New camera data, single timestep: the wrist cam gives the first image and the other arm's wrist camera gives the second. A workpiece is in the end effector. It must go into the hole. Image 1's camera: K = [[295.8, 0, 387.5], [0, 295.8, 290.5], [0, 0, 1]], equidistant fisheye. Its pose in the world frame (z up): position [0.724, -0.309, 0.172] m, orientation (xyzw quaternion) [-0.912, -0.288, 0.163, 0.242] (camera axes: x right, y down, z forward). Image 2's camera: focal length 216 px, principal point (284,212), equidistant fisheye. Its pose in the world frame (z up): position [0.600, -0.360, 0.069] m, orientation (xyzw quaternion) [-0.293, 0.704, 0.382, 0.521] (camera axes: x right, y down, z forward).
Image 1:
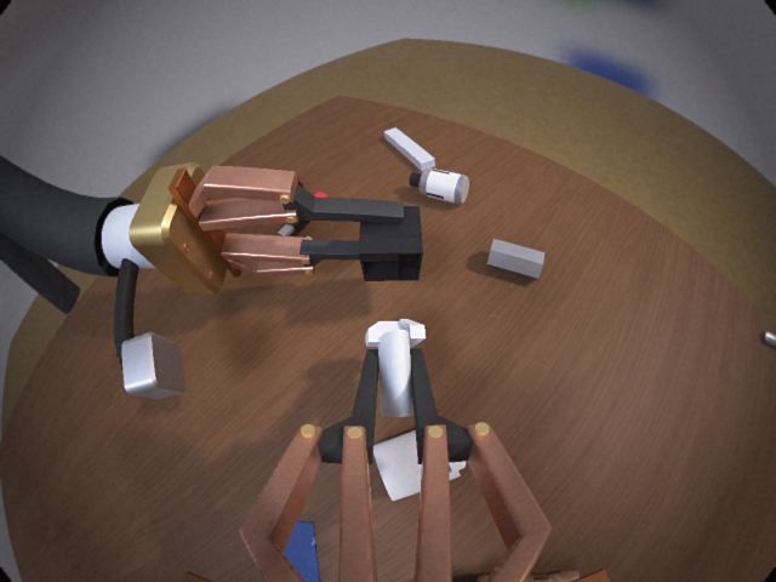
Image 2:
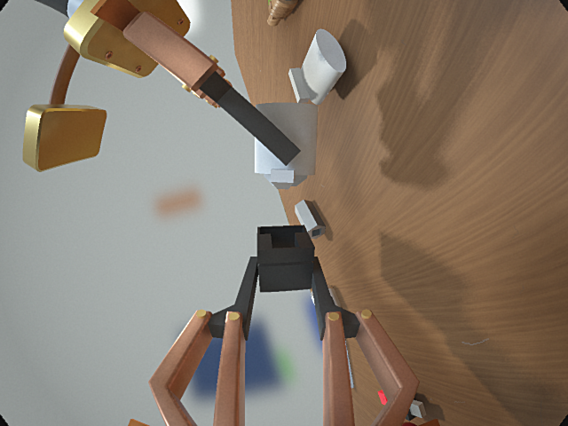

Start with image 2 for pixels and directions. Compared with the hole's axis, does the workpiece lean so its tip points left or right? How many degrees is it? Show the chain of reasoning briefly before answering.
Tip at (284,186)
30 mm back along its center line: (285,130)
If it were straight, that would be at (284,130)
The difference has a component of 1.7 px right
At about 1.94 px/mm, that's 1.7 / 1.94 = 0.9 mm
Its tail end leans asin(0.9 / 30) = 2° that way, so its tip points left
Answer: Left, 2°
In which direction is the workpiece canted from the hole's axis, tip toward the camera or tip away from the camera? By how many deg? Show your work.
If it were straight, the workpiece would be seen about 77° from end-on
It's seen about 79° from end-on
Its tail end leans 79 - 77 = 2° away from the camera, so its tip points toward the camera
Answer: Toward, 2°
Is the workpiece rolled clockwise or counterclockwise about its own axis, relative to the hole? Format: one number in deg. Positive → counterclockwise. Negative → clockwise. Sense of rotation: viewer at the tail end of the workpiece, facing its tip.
-12
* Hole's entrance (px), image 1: (391,268)
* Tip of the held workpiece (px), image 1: (391,322)
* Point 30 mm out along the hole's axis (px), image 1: (391,323)
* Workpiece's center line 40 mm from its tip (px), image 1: (396,407)
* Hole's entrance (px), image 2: (283,236)
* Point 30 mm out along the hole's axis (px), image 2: (283,185)
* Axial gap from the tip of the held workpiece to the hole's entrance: 29.3 mm
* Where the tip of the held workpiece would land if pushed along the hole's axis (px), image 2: (284,236)
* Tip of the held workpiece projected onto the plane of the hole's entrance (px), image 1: (391,268)
